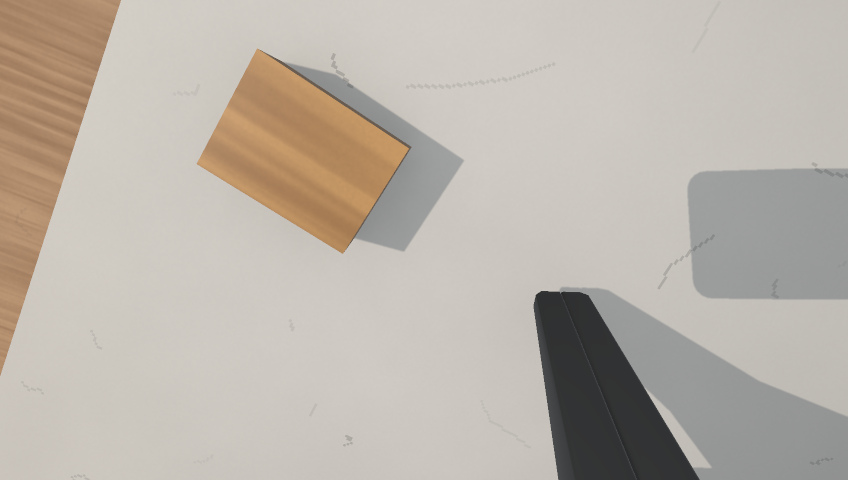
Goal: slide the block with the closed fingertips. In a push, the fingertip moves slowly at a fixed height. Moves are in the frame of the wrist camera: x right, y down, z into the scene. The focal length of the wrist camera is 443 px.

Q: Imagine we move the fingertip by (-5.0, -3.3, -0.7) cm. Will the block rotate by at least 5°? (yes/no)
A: yes
